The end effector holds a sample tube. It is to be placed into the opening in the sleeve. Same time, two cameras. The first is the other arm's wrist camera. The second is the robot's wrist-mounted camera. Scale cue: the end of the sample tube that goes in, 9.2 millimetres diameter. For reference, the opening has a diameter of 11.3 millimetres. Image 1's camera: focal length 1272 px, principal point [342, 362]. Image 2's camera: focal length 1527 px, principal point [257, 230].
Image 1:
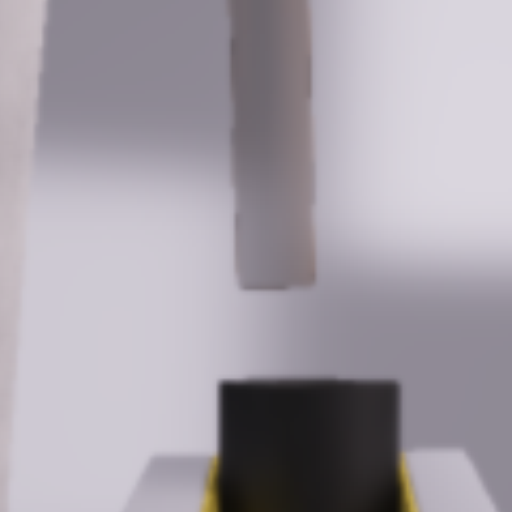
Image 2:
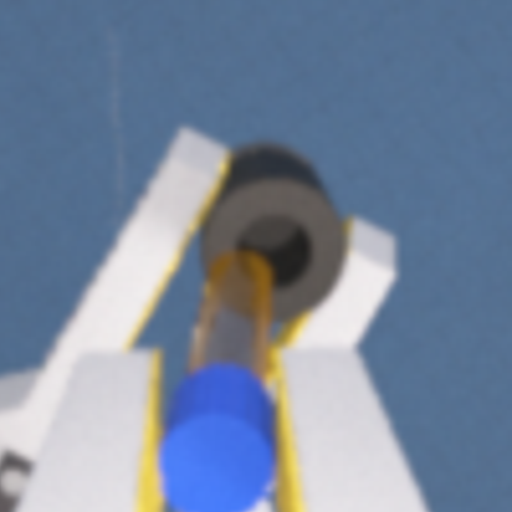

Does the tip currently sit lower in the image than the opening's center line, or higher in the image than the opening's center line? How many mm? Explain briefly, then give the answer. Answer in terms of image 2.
Tip at [239, 280], opening at [274, 252]
Gap along the axis ≈ 10.6 mm
Pushed straight in, it lands at [237, 263]
Its miss has a component of 11.6 px down in the image
Scale that way ≈ 6.73 px/mm
Offset = 11.6 / 6.73 = 1.7 mm
Answer: lower, 1.7 mm

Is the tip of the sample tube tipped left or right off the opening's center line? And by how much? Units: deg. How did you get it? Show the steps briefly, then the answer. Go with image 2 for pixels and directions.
Tip at [239, 280]
50 mm back along its center line: [223, 408]
If it were straight, that would be at [250, 384]
The difference has a component of 27.2 px left
At about 9.37 px/mm, that's 27.2 / 9.37 = 2.9 mm
Its back end leans asin(2.9 / 50) = 3° that way, so its tip points right
Answer: right, 3 degrees

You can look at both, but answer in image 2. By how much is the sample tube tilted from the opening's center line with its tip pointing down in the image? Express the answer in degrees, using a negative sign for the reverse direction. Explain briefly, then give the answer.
Tip at [239, 280]
50 mm back along its center line: [223, 408]
If it were straight, that would be at [250, 384]
The difference has a component of 24.1 px down in the image
At about 9.01 px/mm, that's 24.1 / 9.01 = 2.7 mm
Its back end leans asin(2.7 / 50) = 3° that way, so its tip points up in the image
Answer: -3
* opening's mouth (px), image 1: [309, 380]
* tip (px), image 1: [276, 288]
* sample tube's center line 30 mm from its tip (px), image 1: [270, 23]
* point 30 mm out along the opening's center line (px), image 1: [311, 126]
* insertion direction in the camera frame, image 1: [-0.01, 1.00, 0.01]
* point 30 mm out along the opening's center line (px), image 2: [285, 300]
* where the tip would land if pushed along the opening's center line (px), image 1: [275, 380]
